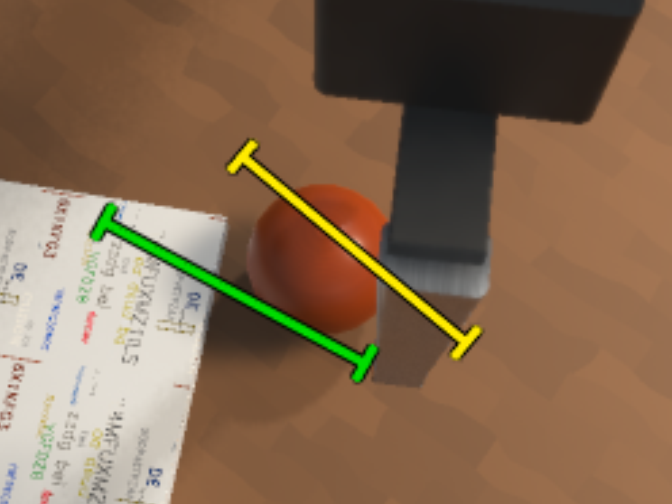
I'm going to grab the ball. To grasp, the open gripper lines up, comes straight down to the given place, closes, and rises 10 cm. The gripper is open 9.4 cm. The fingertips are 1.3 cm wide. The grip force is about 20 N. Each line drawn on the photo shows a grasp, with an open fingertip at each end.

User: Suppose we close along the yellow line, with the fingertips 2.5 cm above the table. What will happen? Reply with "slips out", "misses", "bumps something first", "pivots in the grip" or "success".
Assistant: success
